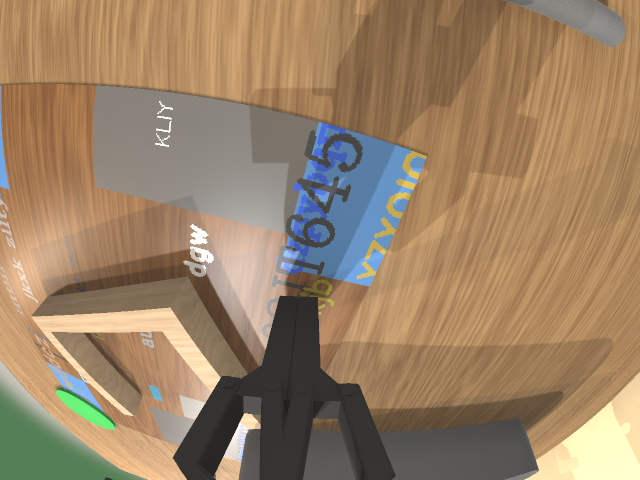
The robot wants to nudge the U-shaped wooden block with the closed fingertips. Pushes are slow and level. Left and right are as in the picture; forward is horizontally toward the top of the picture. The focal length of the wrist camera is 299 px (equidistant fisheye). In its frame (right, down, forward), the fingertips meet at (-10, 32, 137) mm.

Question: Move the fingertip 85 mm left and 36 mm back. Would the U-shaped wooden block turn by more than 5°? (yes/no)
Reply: no

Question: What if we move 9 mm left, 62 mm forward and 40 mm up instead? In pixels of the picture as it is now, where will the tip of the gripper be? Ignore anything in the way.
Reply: (240, 236)

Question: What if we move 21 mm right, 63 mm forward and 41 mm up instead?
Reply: (363, 237)

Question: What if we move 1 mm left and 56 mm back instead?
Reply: (302, 373)
